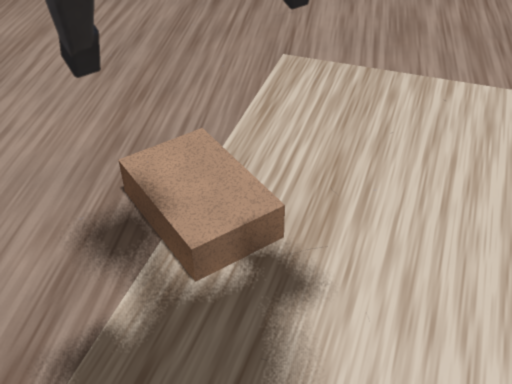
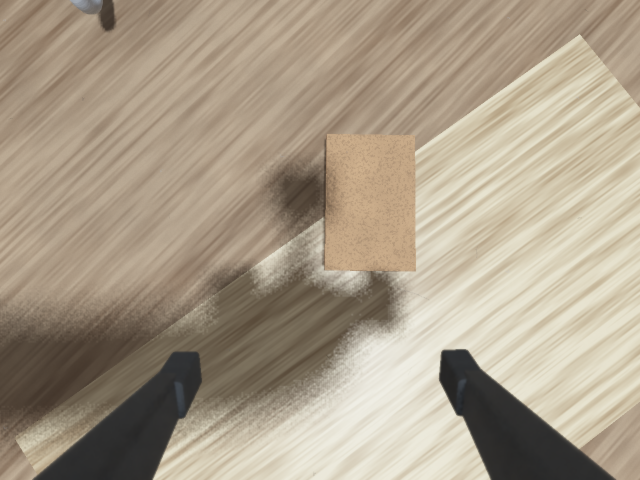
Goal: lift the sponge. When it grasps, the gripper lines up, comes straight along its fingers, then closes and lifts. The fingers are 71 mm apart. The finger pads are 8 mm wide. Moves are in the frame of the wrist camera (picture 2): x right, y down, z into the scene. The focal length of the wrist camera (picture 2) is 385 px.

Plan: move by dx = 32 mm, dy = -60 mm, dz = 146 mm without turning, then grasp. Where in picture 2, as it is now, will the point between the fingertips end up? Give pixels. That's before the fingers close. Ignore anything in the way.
(367, 206)

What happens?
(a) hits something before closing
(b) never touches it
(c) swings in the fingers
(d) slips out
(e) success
e
